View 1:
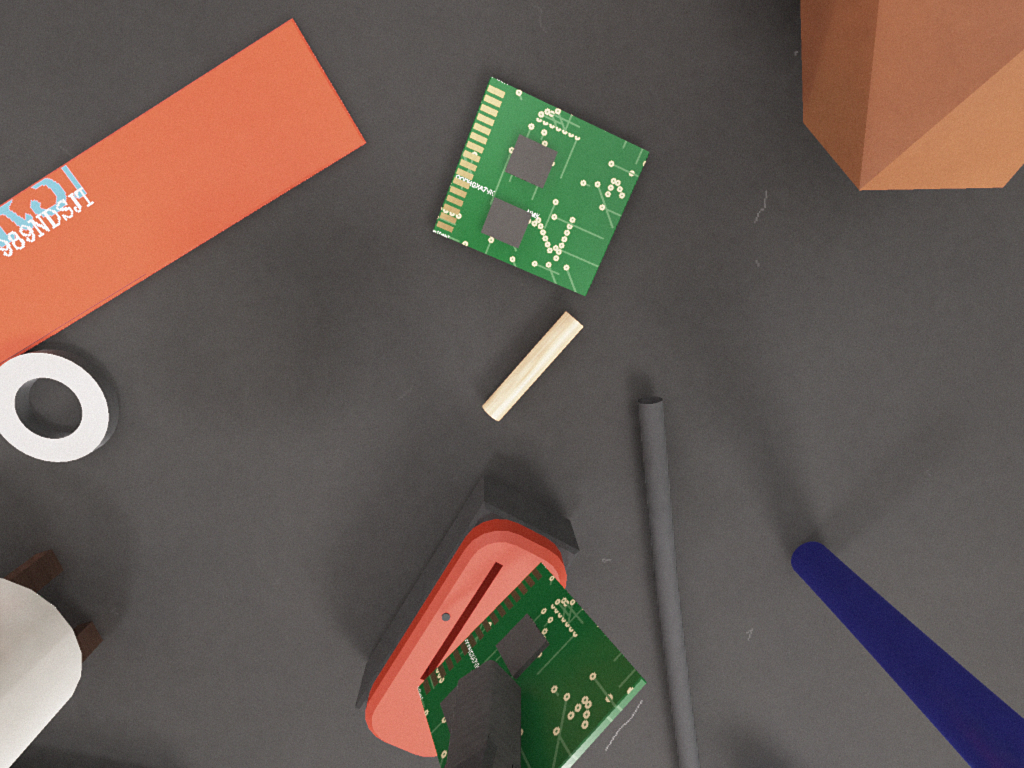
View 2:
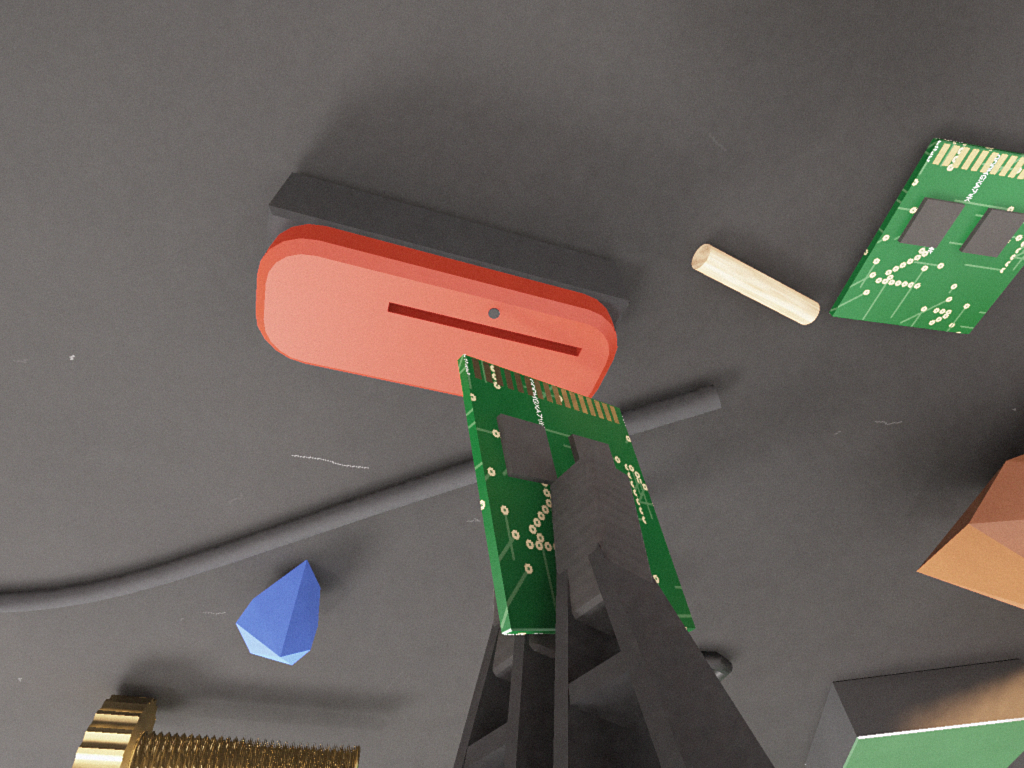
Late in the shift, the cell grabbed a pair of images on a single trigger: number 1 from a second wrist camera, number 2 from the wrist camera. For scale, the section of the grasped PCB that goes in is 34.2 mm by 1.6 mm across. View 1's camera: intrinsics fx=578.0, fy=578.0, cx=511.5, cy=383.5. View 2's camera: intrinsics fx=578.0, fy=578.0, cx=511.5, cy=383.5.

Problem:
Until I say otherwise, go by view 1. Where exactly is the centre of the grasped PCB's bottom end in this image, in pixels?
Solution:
[482, 625]
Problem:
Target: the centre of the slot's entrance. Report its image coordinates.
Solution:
[460, 623]
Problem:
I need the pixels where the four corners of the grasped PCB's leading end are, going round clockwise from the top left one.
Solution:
[540, 561], [545, 565], [422, 691], [417, 687]
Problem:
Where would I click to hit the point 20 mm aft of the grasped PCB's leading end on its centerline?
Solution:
[517, 689]
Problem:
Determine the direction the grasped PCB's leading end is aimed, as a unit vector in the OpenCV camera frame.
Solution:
[-0.34, -0.16, 0.93]
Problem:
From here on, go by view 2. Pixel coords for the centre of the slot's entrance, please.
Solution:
[487, 330]
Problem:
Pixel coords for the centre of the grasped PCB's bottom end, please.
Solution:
[546, 385]
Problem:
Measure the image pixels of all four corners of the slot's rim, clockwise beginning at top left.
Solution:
[389, 302], [582, 348], [578, 356], [387, 311]
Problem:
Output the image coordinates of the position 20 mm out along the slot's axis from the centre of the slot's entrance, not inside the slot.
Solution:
[488, 407]
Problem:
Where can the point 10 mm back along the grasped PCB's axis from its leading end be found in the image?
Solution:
[560, 438]
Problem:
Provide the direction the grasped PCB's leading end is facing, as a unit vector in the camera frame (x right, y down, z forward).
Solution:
[-0.18, -0.80, 0.57]
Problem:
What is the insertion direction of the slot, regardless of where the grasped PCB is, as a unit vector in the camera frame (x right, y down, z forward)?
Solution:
[-0.04, -0.63, 0.77]
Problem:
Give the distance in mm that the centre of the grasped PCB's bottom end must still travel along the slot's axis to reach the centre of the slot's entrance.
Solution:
11.9 mm
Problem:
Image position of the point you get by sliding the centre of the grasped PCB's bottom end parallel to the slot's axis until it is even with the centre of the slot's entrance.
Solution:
[540, 342]
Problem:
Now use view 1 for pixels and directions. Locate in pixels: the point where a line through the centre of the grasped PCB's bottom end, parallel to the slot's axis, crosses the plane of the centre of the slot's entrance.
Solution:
[482, 589]
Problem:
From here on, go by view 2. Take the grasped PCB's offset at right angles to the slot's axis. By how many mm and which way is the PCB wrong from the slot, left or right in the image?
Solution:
9.1 mm right
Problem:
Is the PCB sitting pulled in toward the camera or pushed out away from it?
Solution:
Pushed out away from the camera, 3.5 mm.
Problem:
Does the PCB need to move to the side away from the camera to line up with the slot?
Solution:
No
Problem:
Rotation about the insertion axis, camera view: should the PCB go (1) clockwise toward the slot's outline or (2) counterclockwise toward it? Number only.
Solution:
2
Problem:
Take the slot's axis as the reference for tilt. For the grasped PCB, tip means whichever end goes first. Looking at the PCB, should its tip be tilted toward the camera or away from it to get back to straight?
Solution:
away
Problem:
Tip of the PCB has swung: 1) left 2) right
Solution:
1
